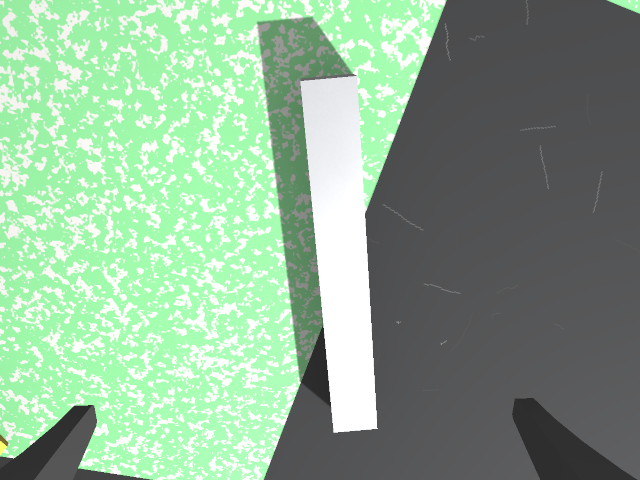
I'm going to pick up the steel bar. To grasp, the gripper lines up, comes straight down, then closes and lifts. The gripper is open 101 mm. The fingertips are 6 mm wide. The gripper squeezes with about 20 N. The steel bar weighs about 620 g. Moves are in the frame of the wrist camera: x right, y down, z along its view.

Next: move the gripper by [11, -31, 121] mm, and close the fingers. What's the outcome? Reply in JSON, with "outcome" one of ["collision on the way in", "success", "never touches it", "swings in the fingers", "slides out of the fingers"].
{"outcome": "success"}

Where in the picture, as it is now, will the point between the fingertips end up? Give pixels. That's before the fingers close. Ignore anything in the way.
[336, 261]

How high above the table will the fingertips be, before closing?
10 mm

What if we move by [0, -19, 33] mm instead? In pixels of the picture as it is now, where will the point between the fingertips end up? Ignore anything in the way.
[309, 312]

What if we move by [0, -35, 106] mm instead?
[312, 252]

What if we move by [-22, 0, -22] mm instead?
[196, 445]
